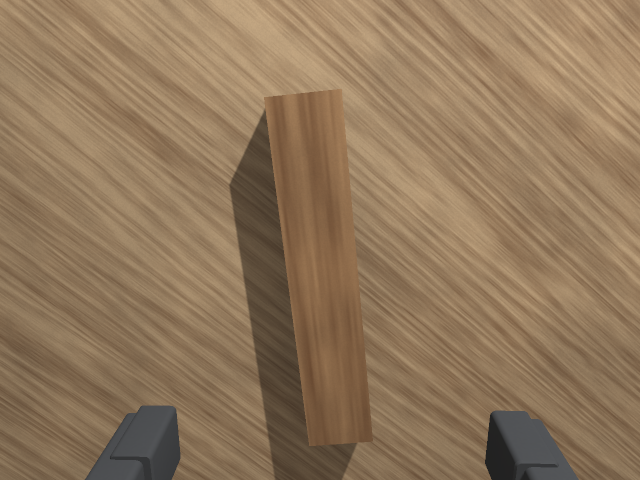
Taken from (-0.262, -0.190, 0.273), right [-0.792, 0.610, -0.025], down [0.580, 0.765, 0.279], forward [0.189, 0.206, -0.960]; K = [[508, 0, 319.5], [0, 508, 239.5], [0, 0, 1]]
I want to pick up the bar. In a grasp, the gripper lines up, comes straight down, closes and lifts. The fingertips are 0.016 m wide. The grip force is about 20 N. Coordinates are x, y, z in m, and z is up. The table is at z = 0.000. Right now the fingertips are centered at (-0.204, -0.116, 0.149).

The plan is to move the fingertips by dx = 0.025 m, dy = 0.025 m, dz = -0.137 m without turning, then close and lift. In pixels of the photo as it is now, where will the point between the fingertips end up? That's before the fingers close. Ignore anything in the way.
(323, 330)

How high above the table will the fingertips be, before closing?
0.012 m

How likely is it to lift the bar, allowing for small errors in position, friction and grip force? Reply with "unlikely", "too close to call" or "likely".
likely

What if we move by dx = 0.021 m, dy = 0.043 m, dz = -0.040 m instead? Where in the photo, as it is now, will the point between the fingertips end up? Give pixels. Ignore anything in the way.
(356, 472)

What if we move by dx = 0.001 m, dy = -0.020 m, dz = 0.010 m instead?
(281, 411)
